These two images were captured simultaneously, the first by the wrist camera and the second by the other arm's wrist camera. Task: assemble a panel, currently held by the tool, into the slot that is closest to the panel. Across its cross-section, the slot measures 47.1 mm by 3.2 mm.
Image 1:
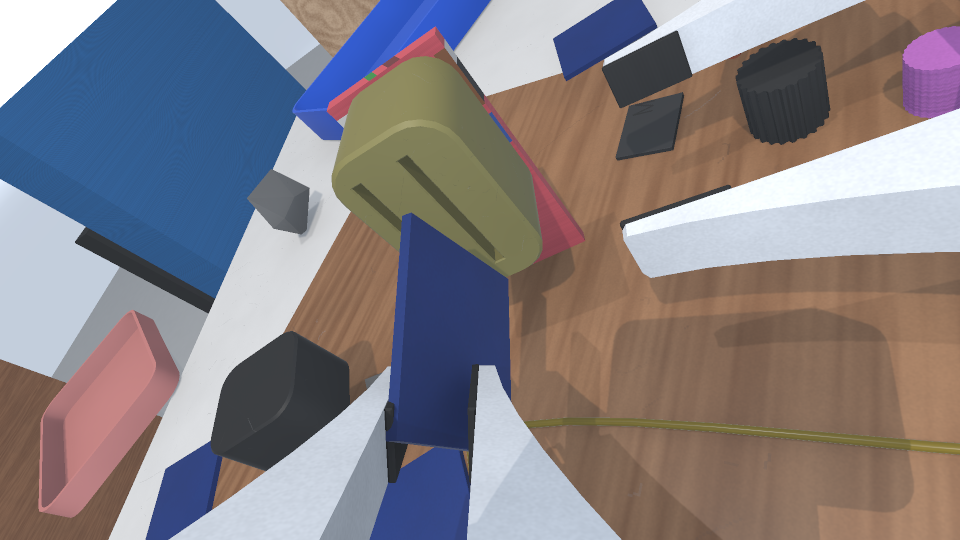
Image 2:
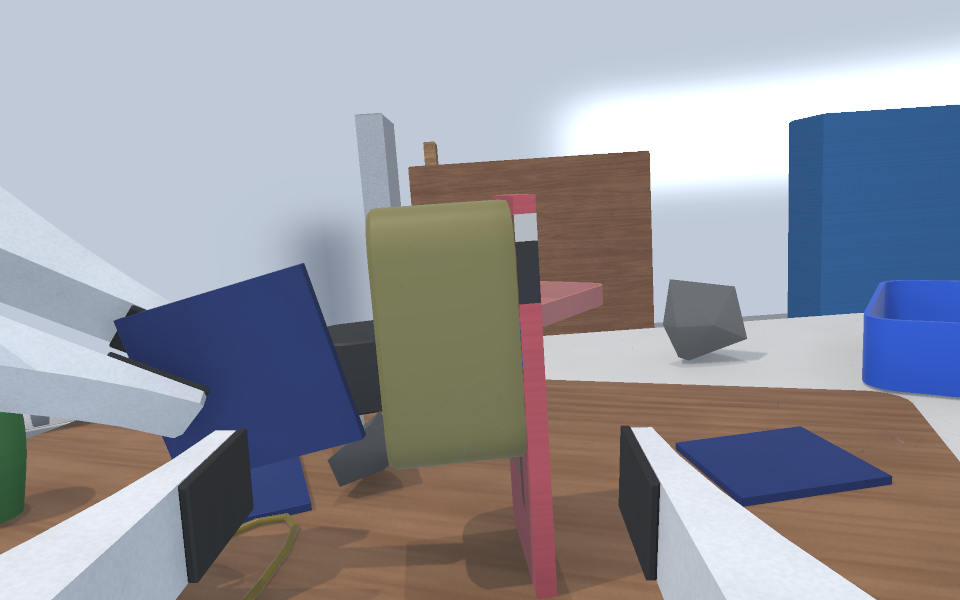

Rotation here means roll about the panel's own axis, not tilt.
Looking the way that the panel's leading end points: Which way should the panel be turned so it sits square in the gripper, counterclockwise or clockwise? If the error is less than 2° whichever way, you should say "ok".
clockwise
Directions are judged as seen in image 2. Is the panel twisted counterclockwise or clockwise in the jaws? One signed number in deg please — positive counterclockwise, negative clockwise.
-31
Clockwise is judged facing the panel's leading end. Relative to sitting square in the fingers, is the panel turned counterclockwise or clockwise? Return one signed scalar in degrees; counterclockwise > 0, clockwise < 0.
-31
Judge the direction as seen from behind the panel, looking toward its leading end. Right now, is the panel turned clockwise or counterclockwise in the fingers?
counterclockwise
